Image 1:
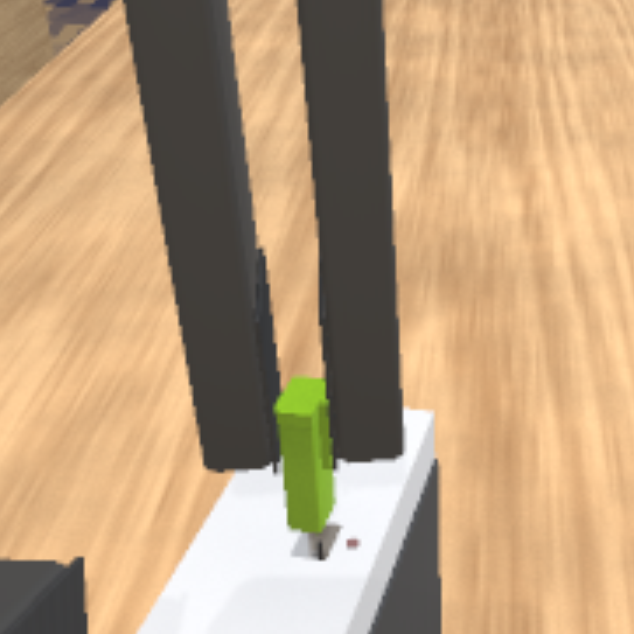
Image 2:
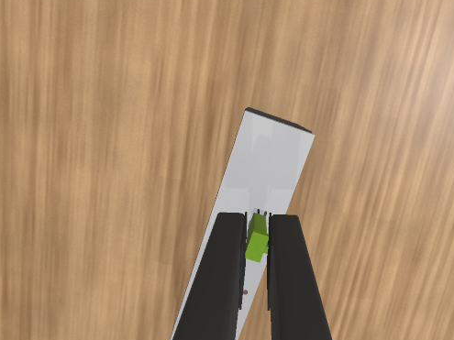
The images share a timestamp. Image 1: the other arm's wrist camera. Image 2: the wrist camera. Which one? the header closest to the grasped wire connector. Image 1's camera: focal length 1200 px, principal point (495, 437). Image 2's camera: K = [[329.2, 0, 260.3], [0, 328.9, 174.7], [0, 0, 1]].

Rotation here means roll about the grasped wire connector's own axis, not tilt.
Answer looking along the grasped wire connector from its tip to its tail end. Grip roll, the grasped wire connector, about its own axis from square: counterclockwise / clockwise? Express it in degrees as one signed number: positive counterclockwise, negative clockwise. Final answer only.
17
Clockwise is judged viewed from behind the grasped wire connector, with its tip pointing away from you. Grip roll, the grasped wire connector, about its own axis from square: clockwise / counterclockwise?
Clockwise
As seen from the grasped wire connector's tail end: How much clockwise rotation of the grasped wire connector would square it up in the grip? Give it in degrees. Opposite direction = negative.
-17
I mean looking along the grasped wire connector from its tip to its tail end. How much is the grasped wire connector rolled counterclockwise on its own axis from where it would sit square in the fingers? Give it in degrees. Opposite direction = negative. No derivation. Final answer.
17
